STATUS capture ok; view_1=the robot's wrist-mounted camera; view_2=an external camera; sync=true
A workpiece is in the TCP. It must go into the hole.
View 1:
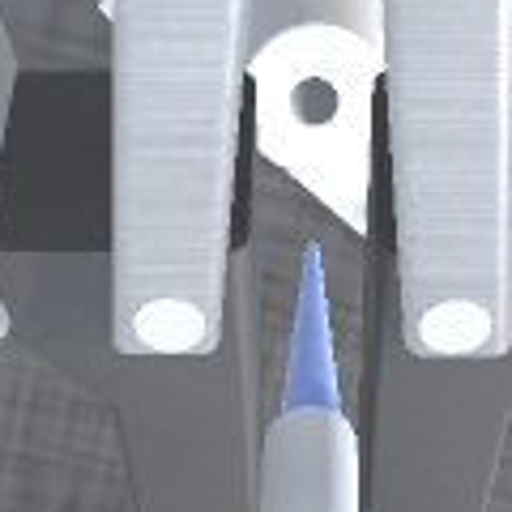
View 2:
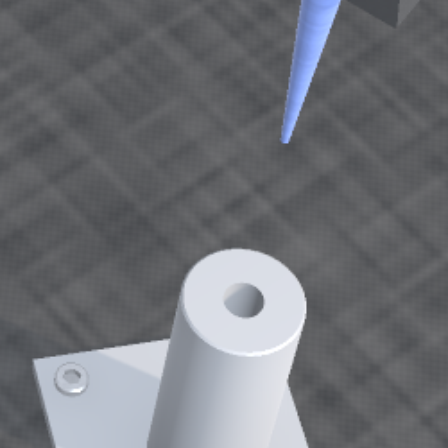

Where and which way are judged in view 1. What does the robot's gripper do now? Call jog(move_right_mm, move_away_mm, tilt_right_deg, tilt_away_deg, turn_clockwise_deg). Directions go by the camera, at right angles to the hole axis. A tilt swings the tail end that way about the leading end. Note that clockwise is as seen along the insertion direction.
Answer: jog(0.0, 0.0, 0, 0, 0)
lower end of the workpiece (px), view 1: [312, 246]
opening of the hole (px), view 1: [314, 101]
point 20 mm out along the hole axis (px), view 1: [313, 162]
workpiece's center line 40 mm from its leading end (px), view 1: [310, 442]
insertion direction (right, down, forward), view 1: [0.03, -0.61, 0.79]
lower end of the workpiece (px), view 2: [284, 139]
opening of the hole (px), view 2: [243, 300]
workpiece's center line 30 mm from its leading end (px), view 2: [317, 11]
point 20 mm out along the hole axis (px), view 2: [262, 228]
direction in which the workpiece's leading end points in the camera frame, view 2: [-0.06, 0.63, 0.77]
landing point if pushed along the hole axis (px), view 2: [243, 300]
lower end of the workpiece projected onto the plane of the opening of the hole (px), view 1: [314, 102]
